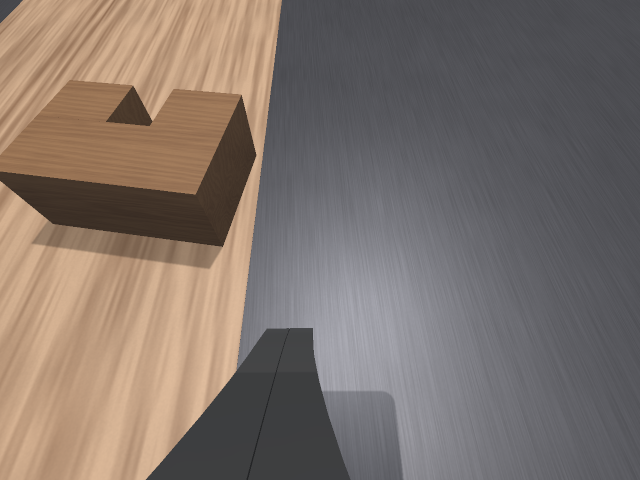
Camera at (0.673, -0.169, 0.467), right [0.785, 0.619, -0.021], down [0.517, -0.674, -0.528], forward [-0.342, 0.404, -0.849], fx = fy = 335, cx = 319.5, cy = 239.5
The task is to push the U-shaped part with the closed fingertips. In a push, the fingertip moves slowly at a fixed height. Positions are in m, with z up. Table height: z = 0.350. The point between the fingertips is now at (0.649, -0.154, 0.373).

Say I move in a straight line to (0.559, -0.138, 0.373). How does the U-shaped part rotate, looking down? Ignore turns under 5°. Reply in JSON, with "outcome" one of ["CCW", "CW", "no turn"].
{"outcome": "CCW"}

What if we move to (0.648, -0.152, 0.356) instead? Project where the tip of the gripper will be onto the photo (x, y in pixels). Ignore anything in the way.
(298, 342)

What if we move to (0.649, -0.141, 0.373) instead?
(320, 299)

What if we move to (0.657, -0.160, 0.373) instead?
(297, 370)
